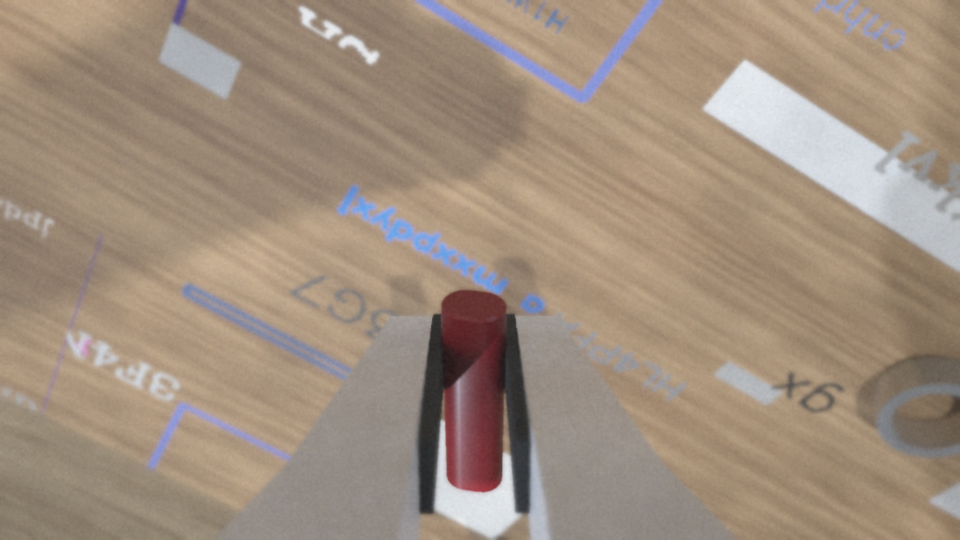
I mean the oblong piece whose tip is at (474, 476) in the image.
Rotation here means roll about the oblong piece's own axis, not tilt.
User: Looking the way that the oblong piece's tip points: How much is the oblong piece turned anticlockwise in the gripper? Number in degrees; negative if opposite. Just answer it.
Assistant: -12
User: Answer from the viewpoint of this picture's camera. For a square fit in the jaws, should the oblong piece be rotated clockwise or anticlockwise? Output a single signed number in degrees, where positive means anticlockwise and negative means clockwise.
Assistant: 12
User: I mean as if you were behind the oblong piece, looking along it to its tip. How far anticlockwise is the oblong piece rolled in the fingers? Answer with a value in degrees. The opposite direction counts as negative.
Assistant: -12
